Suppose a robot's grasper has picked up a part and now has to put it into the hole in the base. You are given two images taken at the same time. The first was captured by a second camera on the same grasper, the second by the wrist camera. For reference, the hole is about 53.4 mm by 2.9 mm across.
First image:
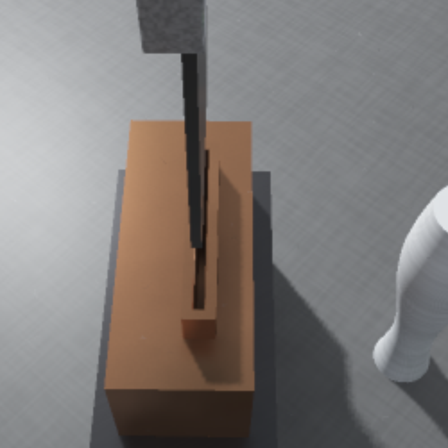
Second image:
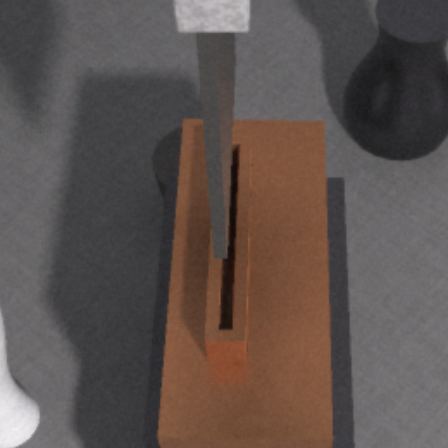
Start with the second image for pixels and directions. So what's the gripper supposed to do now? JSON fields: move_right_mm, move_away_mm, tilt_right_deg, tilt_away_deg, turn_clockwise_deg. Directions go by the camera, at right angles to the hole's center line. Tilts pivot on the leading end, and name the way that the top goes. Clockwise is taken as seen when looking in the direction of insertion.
{"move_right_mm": 0.0, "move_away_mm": 0.0, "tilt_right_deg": 0, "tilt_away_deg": 0, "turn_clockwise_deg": 0}
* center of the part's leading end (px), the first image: (199, 157)
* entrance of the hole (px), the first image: (201, 224)
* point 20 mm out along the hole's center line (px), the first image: (200, 177)
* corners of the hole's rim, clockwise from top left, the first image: (198, 149), (208, 149), (204, 309), (193, 309)
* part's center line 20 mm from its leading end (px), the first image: (198, 97)
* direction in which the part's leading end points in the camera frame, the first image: [0.00, 0.51, 0.86]
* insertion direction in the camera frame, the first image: [0.00, 0.51, 0.86]
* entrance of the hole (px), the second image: (229, 230)
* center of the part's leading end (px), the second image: (225, 153)
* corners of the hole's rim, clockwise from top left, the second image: (227, 143), (239, 143), (232, 329), (218, 328)
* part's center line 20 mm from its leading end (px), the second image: (222, 83)
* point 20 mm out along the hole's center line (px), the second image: (226, 175)
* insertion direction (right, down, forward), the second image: [0.00, 0.51, 0.86]
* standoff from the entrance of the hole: 27 mm
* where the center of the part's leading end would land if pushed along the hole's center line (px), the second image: (229, 230)
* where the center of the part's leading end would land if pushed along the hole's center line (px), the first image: (201, 224)
